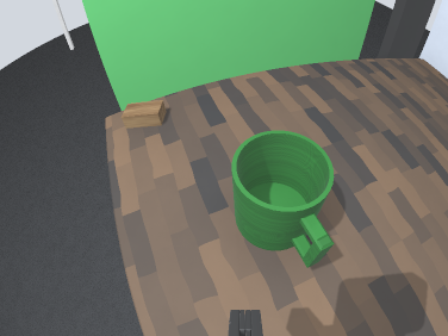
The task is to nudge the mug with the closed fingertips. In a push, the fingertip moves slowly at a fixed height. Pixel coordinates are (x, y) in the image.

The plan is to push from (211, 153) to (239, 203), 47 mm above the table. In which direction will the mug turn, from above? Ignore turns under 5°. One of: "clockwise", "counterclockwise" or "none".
counterclockwise
